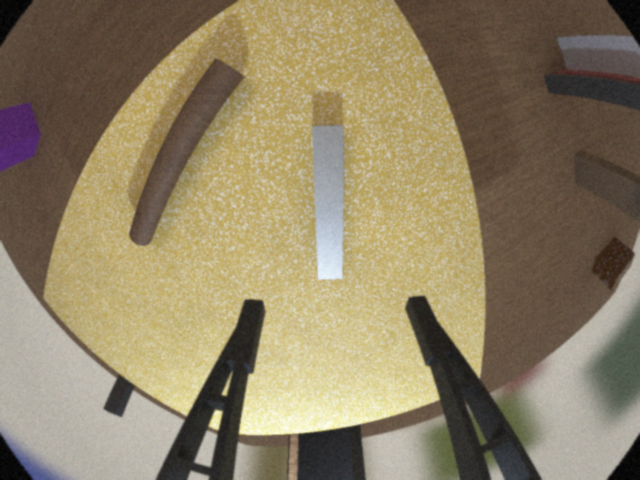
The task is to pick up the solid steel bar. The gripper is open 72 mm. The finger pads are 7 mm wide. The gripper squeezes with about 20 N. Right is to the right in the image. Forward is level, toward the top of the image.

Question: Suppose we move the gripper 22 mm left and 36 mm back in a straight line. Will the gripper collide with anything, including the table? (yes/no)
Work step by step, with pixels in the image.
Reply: Path of the gripper's tip: [337, 306] to [297, 346]
Height above the table: 130 mm to 130 mm
Nothing is in the way.
Answer: no
